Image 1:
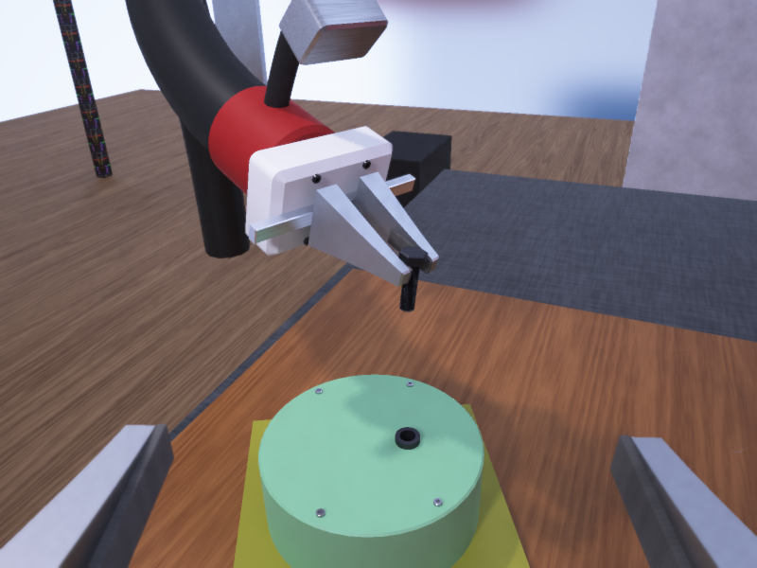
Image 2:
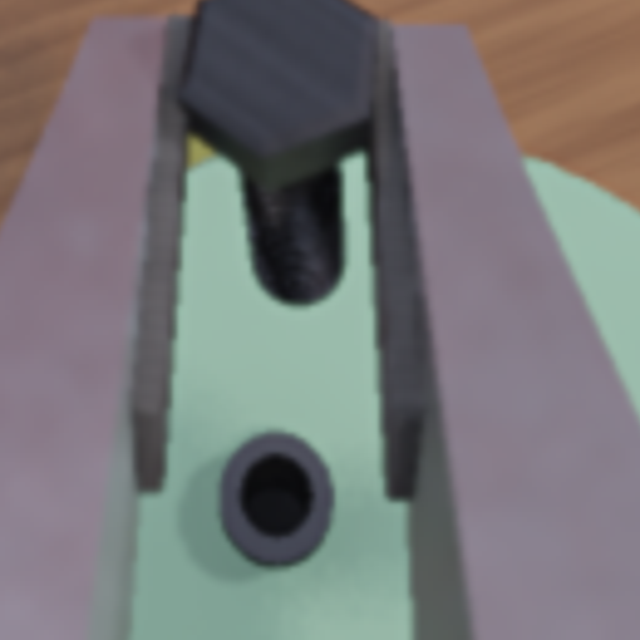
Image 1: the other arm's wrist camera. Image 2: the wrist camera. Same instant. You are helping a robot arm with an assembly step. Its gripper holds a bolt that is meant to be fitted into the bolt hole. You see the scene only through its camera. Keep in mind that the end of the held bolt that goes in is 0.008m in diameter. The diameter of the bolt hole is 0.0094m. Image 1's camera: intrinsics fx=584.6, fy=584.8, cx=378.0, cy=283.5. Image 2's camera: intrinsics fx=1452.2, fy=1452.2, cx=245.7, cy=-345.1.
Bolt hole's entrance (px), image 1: (407, 435)
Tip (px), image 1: (406, 308)
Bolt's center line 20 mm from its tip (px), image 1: (411, 273)
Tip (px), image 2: (299, 260)
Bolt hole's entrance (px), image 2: (276, 495)
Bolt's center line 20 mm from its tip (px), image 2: (287, 140)
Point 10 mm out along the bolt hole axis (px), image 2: (278, 475)
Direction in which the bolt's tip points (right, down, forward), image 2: [0.07, 0.72, 0.69]
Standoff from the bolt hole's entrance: 84.8 mm
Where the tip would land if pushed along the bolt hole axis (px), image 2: (278, 505)
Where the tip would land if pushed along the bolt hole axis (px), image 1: (405, 434)

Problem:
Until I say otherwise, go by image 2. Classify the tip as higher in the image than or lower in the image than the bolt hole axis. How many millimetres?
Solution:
1.2 mm lower

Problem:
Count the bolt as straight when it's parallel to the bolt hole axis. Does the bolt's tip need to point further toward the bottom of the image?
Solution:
No

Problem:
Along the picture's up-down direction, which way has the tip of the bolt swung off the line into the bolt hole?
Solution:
Downward

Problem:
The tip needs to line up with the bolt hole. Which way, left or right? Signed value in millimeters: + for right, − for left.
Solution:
-0.2

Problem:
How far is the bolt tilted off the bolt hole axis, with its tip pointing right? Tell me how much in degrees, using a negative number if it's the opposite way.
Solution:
4

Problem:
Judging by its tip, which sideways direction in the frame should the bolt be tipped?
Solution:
Left
